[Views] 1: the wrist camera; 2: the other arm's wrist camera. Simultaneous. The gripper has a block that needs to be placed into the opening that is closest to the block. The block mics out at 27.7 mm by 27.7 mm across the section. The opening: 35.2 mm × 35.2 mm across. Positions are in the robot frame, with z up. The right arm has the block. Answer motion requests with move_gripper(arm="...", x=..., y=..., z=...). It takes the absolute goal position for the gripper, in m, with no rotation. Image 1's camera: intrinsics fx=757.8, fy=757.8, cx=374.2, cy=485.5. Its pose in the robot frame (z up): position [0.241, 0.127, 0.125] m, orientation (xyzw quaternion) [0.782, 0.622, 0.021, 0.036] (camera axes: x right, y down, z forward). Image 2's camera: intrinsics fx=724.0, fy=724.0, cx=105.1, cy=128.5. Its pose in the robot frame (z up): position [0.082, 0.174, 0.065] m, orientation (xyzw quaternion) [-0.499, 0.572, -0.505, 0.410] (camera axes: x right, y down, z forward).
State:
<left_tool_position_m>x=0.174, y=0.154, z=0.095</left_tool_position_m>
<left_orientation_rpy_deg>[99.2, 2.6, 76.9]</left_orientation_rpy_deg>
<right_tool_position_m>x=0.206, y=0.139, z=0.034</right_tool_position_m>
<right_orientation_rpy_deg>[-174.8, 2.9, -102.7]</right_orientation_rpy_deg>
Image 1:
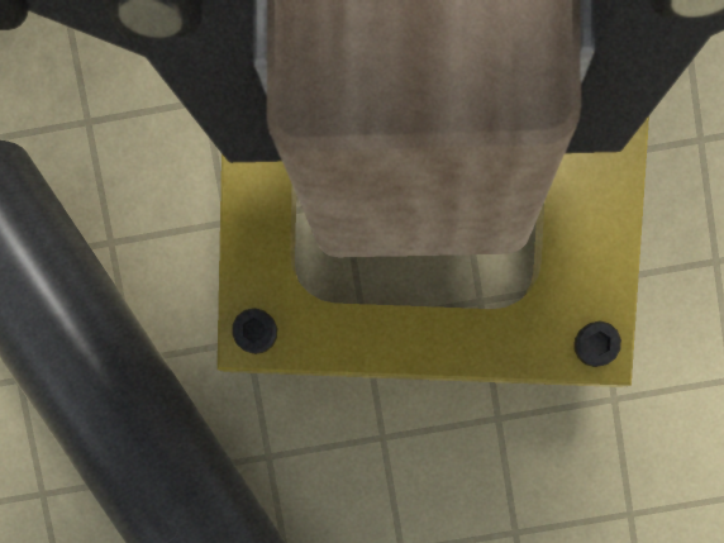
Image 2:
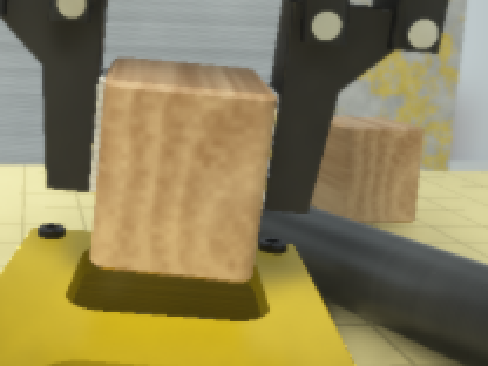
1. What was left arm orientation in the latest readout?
[99.2, 2.6, 76.9]
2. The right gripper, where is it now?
x=0.206, y=0.139, z=0.034
